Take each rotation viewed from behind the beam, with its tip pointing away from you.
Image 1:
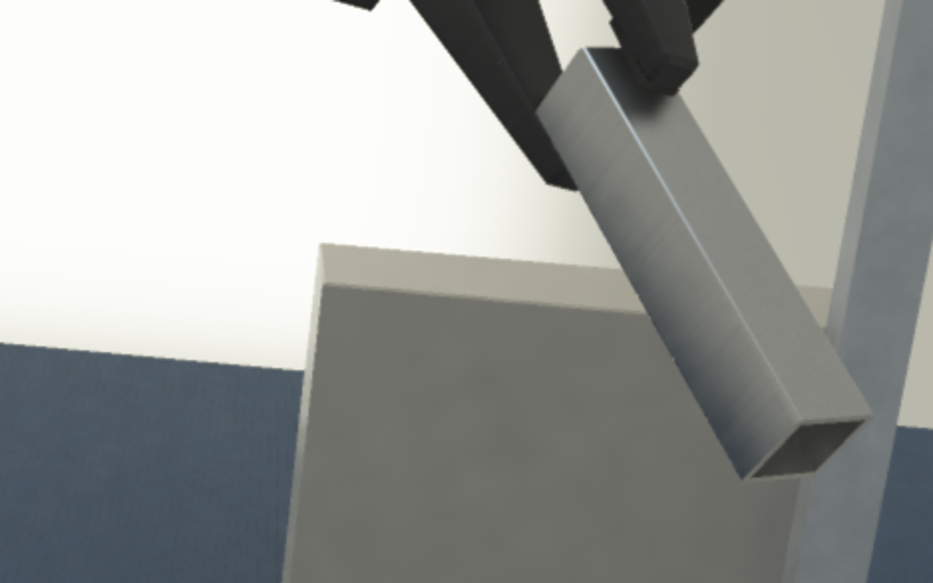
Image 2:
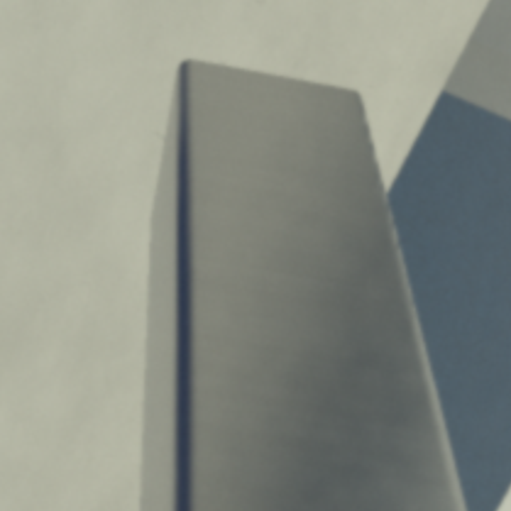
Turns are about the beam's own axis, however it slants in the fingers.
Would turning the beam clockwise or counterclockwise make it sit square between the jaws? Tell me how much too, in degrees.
9 degrees counterclockwise
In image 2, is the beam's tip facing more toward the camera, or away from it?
Away
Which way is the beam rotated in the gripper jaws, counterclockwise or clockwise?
Clockwise
